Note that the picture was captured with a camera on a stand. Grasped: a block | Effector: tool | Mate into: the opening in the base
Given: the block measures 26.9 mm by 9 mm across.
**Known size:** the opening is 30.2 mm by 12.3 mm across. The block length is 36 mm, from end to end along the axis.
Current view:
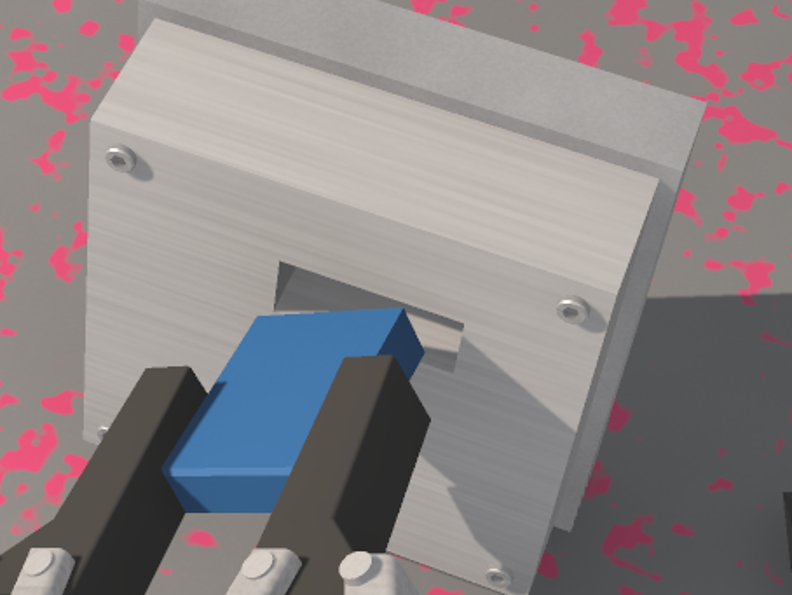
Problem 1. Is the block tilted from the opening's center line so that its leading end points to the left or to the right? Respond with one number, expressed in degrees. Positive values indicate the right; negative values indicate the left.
3.8
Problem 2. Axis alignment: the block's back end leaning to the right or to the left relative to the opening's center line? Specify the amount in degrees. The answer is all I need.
left, 3.8 degrees
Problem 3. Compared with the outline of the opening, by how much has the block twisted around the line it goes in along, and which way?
Anticlockwise, 31.7°.
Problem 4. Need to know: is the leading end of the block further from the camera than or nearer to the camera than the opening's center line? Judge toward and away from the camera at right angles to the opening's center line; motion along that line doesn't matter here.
further
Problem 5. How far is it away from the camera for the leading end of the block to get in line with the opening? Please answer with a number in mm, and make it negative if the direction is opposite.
-2.2
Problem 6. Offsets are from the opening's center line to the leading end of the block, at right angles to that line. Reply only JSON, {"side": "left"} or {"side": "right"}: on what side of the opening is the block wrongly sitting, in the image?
{"side": "left"}
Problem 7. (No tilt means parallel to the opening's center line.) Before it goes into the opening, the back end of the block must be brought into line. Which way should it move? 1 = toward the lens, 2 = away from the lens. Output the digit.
2
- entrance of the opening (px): [366, 317]
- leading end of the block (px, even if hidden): [341, 330]
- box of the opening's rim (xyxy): [273, 260, 464, 373]
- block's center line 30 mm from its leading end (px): [263, 463]
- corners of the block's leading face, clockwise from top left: [265, 316], [402, 308], [420, 345], [283, 351]
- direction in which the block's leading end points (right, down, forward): [0.42, -0.61, 0.67]
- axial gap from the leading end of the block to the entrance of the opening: 2.8 mm
